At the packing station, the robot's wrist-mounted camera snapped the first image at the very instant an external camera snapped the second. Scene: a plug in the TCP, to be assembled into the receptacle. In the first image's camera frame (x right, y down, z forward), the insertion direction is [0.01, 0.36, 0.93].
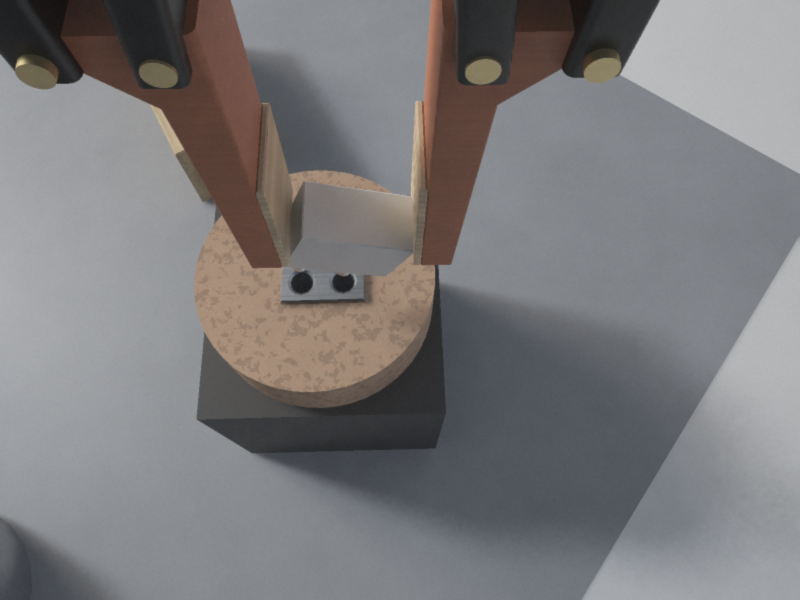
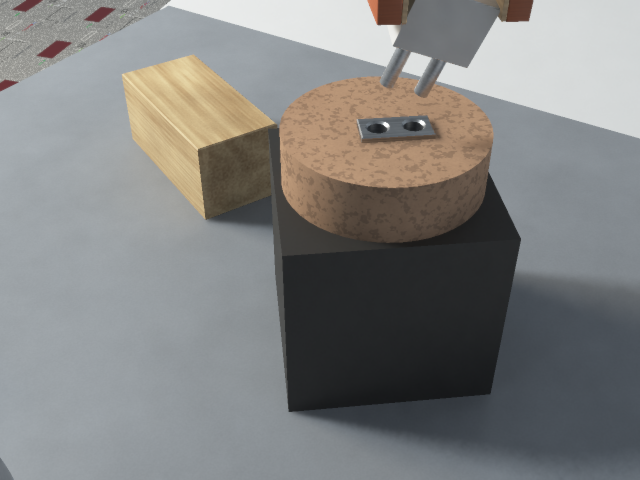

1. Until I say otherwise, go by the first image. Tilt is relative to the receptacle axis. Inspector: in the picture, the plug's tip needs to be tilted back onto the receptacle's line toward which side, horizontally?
Right
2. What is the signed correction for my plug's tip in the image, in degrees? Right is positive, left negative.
17°
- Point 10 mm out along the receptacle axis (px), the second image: (397, 98)
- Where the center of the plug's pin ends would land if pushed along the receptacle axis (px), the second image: (401, 128)
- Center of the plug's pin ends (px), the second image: (403, 88)
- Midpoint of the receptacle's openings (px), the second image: (395, 125)
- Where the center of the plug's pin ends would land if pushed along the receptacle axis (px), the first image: (327, 286)
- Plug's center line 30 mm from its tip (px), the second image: (447, 6)
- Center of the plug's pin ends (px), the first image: (321, 265)
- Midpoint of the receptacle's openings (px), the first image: (322, 281)
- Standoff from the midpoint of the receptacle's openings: 14.4 mm
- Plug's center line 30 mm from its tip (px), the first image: (351, 227)
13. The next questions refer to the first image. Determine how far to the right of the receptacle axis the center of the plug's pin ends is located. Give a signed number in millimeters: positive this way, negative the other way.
+1.0
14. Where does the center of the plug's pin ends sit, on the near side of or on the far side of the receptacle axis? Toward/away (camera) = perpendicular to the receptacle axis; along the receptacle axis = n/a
Near side
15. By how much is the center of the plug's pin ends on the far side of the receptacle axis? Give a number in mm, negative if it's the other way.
-1.9
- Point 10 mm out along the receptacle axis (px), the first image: (317, 267)
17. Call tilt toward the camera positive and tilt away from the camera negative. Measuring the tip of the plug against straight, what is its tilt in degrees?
-13°
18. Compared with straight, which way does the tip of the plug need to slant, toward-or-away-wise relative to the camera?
Toward the camera
